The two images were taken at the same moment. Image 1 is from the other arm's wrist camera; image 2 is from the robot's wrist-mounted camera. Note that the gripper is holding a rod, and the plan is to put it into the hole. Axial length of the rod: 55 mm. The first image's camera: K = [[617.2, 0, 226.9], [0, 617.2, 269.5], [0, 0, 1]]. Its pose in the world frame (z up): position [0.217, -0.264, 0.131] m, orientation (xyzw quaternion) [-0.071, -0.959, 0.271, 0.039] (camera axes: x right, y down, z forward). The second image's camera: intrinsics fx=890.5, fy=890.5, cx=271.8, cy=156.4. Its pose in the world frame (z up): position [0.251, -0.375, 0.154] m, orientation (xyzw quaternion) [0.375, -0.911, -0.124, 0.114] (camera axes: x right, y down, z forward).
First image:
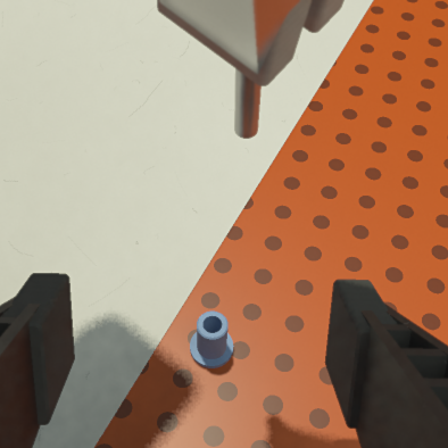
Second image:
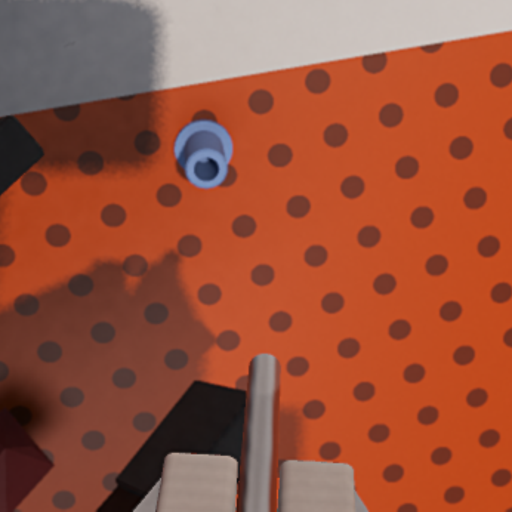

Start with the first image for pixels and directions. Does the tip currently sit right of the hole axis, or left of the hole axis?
right
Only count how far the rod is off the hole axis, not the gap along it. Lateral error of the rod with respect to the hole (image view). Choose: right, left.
Right
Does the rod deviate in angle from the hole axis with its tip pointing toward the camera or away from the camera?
away
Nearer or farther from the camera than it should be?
farther
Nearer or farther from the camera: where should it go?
nearer
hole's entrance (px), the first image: [212, 324]
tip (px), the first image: [246, 128]
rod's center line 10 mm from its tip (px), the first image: [247, 90]
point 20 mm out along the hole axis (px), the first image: [213, 287]
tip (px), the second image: [264, 367]
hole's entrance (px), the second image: [206, 169]
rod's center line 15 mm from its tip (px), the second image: [260, 444]
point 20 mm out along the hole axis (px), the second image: [211, 204]
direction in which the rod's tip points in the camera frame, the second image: [0.03, -0.36, 0.93]
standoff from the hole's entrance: 71.8 mm
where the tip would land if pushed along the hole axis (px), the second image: [227, 181]
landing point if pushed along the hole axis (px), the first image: [229, 318]
